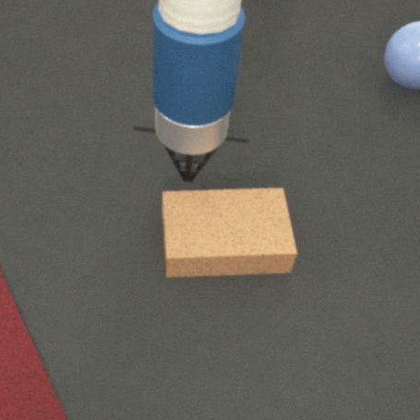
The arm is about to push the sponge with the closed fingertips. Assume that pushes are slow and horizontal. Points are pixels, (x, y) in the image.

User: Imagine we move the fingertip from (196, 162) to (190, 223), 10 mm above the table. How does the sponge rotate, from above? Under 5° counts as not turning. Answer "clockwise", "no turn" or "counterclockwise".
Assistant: counterclockwise
